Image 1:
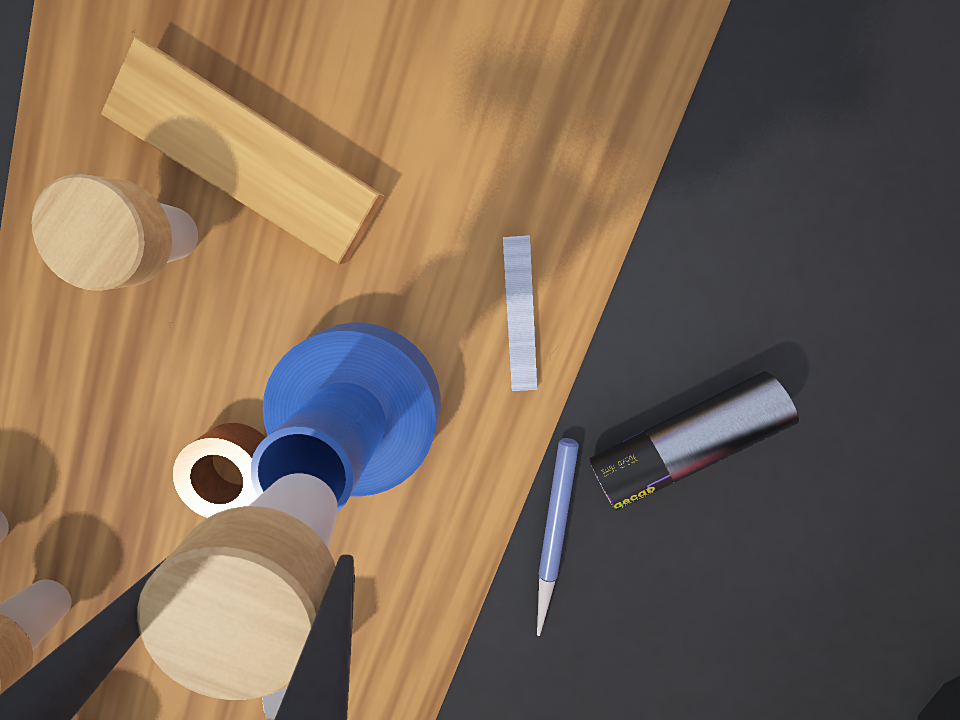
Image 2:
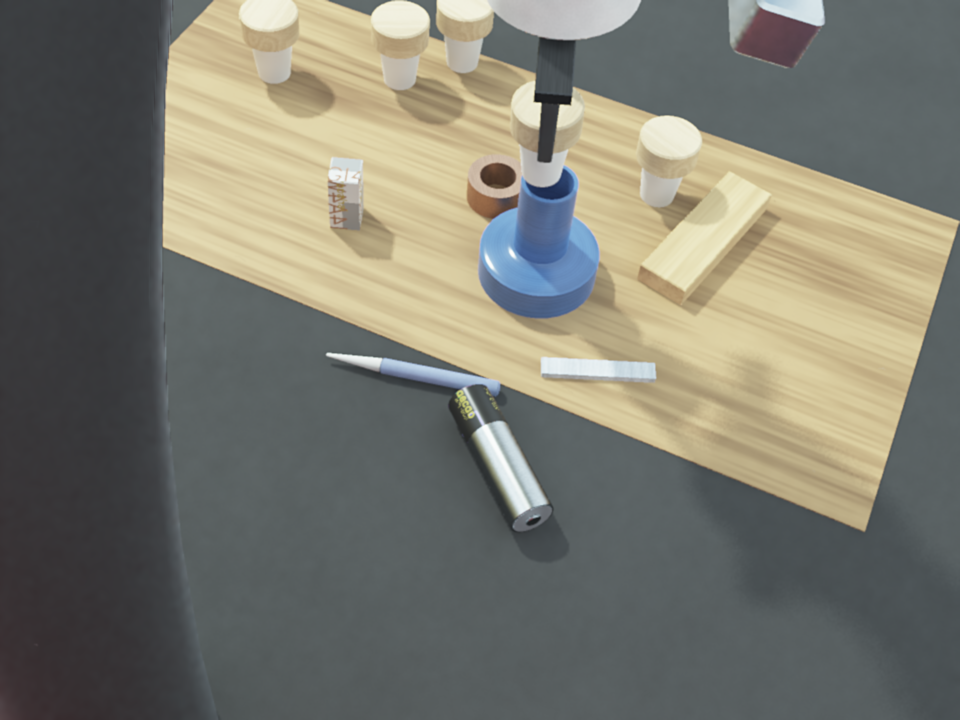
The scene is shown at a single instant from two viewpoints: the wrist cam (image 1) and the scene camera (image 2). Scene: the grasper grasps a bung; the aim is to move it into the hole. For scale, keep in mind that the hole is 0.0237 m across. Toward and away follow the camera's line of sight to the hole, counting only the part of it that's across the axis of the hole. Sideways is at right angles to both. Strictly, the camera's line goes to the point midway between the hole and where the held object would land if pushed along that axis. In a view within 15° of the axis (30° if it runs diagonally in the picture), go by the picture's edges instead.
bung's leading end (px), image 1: x=301, y=506
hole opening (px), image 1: x=301, y=475
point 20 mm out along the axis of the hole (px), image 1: x=272, y=512
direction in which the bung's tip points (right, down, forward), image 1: [0.00, -0.25, 0.97]
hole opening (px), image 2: x=549, y=181
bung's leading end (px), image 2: x=541, y=172
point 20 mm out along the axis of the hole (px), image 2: x=554, y=151
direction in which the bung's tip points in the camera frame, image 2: [-0.03, 0.57, 0.82]
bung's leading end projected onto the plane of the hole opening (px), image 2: x=539, y=184
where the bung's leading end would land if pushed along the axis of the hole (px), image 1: x=311, y=492
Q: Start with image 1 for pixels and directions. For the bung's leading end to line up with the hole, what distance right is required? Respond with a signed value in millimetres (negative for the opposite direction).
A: -5
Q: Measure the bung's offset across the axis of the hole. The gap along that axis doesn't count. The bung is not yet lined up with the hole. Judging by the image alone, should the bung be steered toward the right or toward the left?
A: Toward the left
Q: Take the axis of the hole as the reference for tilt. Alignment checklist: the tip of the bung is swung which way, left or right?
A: left
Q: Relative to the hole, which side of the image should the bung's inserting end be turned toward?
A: Right
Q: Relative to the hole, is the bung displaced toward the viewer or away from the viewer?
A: Away from the viewer
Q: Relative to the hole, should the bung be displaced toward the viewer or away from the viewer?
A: Toward the viewer
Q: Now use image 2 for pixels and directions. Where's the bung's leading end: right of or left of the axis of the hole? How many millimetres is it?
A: left, 5 mm
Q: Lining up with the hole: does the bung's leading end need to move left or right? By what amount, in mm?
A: right, 5 mm
